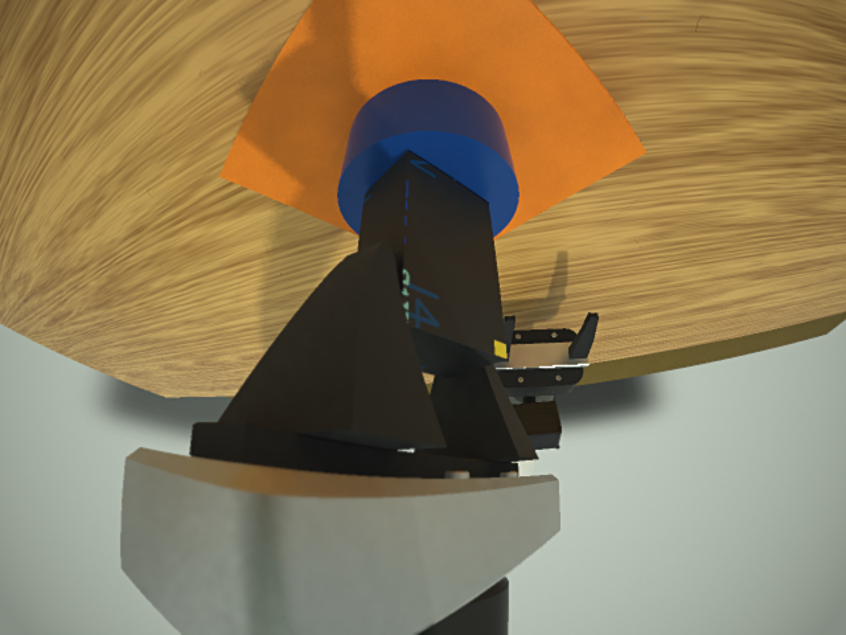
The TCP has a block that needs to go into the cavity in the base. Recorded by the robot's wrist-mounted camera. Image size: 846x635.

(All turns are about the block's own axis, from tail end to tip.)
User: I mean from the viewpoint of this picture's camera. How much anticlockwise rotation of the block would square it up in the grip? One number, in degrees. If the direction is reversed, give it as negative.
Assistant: -19
